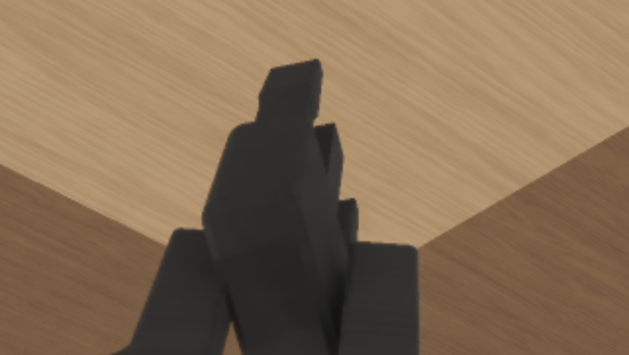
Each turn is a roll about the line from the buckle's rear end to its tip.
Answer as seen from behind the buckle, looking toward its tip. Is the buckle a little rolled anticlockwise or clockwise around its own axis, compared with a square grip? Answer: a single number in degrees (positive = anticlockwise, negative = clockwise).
17
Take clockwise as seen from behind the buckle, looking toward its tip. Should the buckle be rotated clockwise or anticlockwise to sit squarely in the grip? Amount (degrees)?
17° clockwise
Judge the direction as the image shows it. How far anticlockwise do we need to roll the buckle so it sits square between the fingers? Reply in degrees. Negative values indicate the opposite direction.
-17
